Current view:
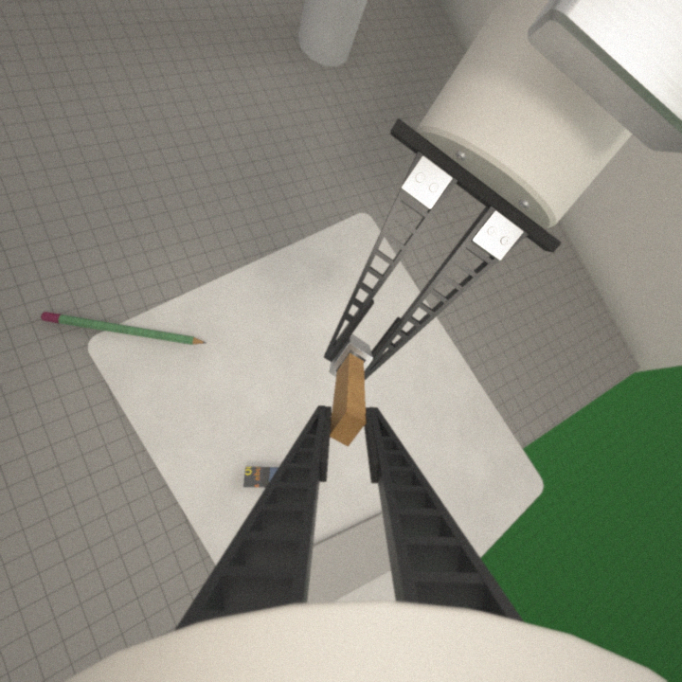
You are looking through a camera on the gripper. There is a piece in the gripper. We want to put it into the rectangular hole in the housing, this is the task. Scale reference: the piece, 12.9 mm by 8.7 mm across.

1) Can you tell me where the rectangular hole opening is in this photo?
[350, 365]
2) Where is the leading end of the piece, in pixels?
[350, 366]
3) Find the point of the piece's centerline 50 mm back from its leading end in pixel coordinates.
[347, 418]
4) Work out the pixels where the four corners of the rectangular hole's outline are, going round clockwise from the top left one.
[350, 349], [366, 360], [351, 381], [335, 371]
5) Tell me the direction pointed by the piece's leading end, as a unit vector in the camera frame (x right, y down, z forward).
[0.04, -0.35, 0.93]
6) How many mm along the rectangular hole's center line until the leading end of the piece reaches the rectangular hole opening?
1.8 mm
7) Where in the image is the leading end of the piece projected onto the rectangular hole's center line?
[350, 366]
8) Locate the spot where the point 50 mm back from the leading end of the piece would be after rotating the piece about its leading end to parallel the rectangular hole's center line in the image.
[350, 404]
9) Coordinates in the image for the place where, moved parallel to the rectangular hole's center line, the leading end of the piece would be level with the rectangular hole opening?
[350, 365]
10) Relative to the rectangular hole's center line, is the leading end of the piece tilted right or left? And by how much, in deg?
right, 1.5°
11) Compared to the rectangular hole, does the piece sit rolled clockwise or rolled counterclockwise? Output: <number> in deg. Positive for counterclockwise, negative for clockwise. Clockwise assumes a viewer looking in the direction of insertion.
2.5
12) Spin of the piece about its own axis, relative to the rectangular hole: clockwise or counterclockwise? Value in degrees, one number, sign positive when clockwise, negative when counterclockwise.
-2.5
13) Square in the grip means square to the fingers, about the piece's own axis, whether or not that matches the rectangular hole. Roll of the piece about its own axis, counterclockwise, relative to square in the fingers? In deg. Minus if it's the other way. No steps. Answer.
-29.7
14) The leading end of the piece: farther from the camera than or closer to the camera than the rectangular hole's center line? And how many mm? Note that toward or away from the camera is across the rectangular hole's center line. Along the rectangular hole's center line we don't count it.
closer, 0.1 mm
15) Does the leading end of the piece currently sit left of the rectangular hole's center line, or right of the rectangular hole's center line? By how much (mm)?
left, 0.5 mm
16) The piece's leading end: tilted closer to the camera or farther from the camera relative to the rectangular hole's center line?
closer
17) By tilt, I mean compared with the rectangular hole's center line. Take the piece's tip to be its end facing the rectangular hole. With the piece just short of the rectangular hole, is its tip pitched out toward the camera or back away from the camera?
Out toward the camera
